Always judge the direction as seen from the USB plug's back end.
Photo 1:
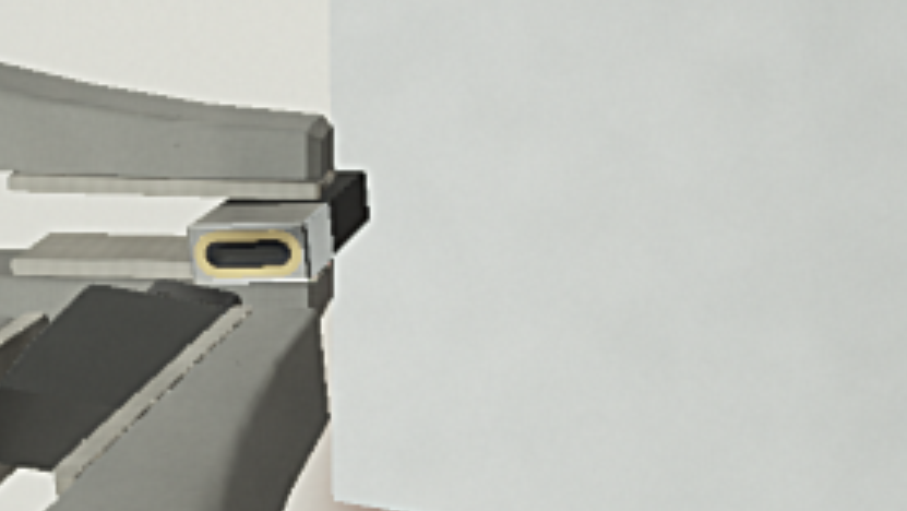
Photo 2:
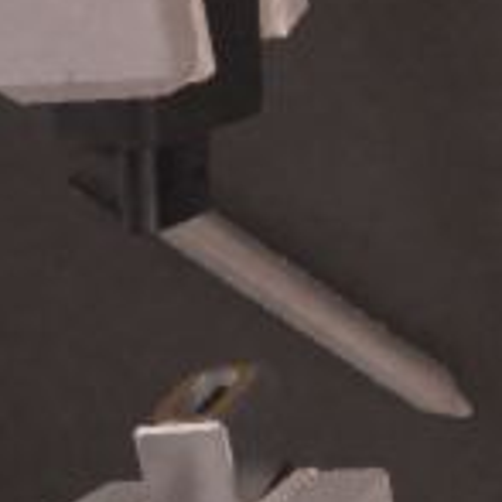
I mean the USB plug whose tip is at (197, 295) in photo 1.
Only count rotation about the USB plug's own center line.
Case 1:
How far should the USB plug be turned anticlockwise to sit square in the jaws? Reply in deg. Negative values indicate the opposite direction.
+14
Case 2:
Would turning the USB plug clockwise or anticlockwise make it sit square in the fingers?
Anticlockwise
